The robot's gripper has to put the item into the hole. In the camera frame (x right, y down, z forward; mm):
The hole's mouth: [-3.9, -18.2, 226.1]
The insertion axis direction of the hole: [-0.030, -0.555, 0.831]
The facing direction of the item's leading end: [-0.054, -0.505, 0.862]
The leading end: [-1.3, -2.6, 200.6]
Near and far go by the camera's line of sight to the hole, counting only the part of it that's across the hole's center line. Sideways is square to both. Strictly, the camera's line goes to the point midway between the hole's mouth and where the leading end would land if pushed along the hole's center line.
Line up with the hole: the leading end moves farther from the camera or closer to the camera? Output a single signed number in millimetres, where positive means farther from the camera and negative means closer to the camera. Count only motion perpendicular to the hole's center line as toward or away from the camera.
1.1
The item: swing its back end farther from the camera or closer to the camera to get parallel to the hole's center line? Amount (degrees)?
Farther, 3°
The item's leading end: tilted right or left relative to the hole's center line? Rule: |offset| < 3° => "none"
none
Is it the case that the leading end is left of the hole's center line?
No
